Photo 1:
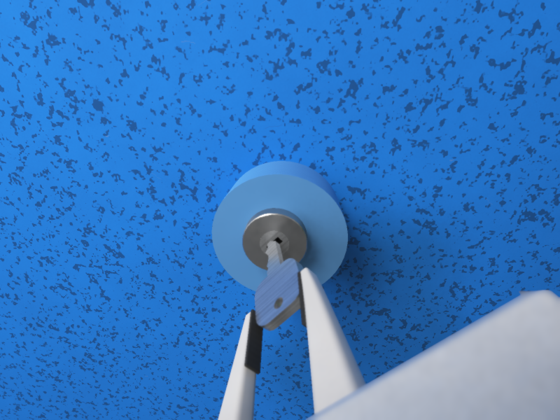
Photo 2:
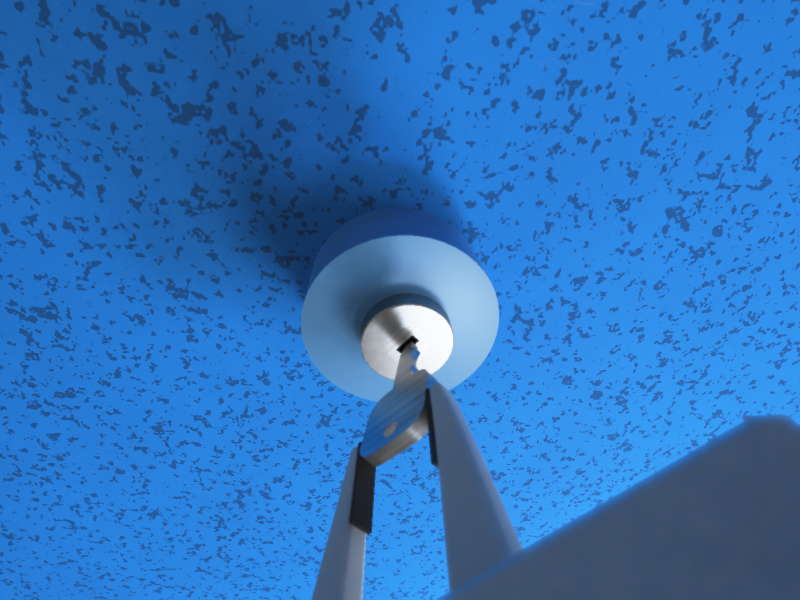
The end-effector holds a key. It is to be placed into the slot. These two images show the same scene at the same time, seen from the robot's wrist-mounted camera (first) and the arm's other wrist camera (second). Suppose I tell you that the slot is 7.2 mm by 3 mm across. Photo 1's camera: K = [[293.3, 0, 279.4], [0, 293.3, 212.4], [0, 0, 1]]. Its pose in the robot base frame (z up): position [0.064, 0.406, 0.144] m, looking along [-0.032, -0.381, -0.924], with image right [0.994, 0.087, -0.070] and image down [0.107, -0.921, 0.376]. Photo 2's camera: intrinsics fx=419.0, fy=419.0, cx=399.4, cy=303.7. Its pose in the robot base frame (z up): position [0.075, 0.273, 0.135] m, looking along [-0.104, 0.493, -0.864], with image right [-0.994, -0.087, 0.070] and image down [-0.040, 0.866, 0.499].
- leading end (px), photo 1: (271, 244)
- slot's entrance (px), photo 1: (274, 244)
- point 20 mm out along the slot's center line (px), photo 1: (269, 269)
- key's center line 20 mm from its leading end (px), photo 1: (276, 272)
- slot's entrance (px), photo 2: (407, 345)
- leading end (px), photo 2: (412, 346)
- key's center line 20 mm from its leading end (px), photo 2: (404, 387)
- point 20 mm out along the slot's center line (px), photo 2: (414, 390)
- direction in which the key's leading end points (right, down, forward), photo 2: [0.12, -0.44, 0.89]
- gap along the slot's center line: 0.5 mm
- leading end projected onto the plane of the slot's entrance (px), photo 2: (412, 345)
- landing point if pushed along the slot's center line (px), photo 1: (271, 243)
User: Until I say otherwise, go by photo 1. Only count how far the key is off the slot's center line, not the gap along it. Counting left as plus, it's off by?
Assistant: 1.4 mm
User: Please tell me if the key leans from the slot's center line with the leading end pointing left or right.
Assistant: left
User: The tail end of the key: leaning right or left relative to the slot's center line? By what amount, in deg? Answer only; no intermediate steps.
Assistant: right, 12°
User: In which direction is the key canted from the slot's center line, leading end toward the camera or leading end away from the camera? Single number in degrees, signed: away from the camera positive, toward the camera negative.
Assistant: -2
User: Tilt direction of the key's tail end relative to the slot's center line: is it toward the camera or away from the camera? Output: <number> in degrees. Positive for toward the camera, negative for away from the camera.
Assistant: -2
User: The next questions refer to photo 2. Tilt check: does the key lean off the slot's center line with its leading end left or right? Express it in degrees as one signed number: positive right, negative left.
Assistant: 11
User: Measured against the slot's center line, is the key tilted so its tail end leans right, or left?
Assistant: left
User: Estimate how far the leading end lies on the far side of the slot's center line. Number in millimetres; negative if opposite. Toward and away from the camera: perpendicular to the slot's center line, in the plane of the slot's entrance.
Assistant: 0.4
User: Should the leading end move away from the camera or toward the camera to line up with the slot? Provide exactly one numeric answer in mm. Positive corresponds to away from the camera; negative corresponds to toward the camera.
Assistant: -0.4
